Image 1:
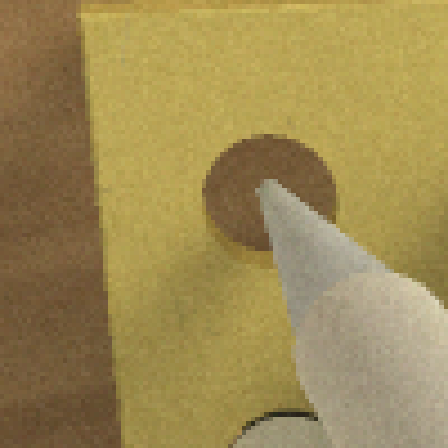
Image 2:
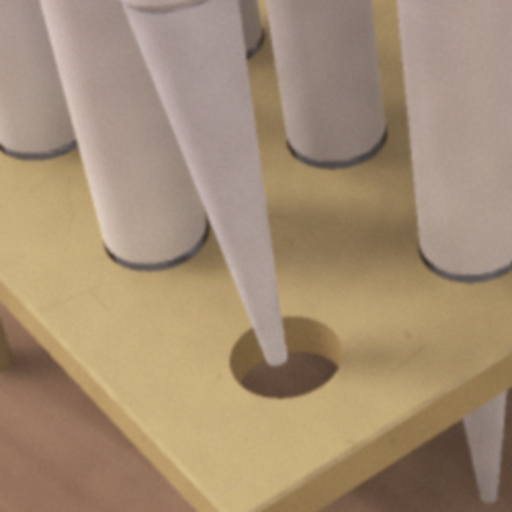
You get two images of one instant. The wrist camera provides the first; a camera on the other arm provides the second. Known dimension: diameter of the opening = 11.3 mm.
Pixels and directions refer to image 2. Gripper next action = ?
Swing the held dispenser's tail end 4° right and 8° toward the camera, pivoting on its tip. Shift the held dispenser 0.9 mm right. Then push it straight in.
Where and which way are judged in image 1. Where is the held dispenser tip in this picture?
(269, 191)
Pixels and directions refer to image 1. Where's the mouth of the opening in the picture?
(269, 202)
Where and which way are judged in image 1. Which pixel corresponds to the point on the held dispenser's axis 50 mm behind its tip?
(399, 388)
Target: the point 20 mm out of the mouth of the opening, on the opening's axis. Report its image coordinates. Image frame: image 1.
(274, 272)
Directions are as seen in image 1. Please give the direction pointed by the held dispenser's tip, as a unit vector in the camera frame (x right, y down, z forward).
[-0.26, -0.43, 0.86]
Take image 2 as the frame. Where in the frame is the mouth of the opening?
(286, 356)
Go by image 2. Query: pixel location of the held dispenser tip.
(277, 359)
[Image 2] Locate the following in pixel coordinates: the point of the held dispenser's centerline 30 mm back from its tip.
(207, 97)
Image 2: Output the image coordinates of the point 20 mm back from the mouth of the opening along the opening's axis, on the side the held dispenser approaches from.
(259, 204)
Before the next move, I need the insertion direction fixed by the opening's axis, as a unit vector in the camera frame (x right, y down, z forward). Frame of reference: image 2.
[0.06, 0.67, 0.74]
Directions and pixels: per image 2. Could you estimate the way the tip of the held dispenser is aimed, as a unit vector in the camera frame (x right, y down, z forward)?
[0.15, 0.75, 0.65]
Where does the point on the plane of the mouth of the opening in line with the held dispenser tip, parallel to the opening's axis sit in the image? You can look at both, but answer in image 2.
(277, 361)
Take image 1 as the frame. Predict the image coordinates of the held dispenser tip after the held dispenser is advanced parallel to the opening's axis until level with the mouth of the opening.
(269, 190)
